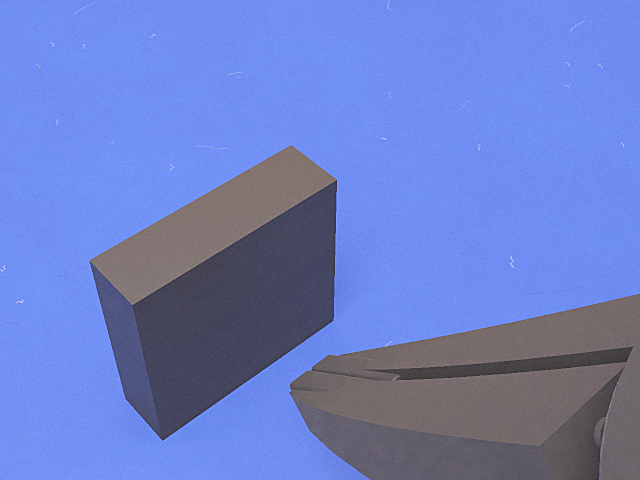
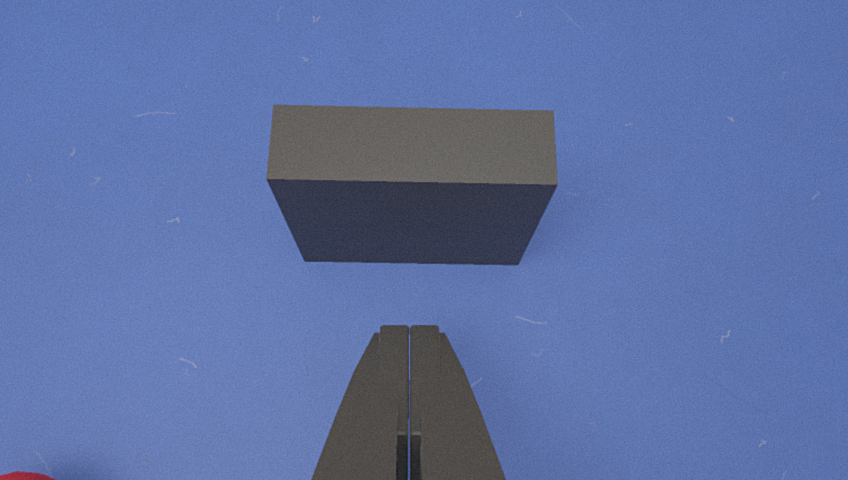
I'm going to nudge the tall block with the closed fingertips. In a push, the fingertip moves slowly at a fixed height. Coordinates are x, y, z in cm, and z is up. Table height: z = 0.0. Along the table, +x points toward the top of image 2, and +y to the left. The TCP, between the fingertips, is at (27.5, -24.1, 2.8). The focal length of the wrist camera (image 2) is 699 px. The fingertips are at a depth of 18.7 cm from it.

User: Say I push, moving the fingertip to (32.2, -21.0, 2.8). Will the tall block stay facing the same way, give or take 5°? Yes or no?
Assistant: No

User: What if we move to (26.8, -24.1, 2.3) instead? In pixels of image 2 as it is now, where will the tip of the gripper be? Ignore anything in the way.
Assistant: (409, 376)

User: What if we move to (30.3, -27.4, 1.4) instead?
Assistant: (519, 264)

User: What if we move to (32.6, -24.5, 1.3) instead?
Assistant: (424, 196)

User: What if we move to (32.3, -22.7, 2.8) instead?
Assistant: (362, 184)
